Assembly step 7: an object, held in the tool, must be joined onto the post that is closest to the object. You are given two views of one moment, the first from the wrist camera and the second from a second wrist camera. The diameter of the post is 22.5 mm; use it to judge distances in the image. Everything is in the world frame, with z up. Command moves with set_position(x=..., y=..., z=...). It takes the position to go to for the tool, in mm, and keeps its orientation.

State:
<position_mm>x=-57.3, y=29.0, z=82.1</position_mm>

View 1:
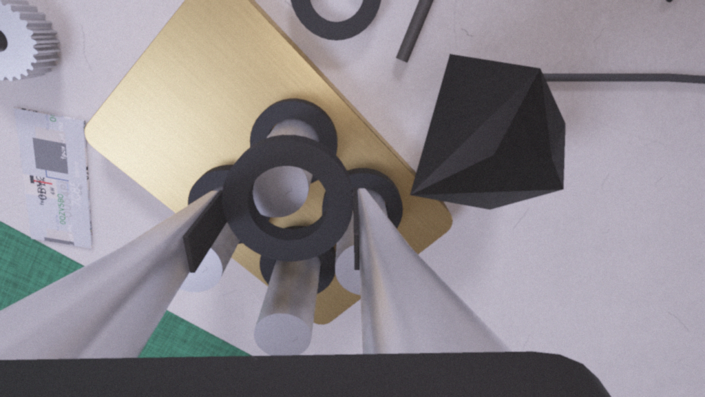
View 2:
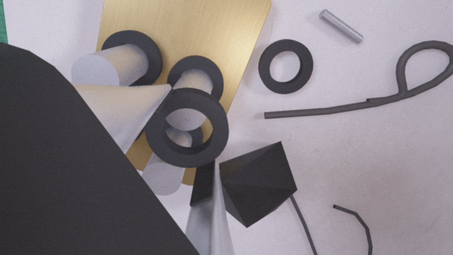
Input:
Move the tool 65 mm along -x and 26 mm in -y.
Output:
set_position(x=-122.3, y=3.0, z=82.1)
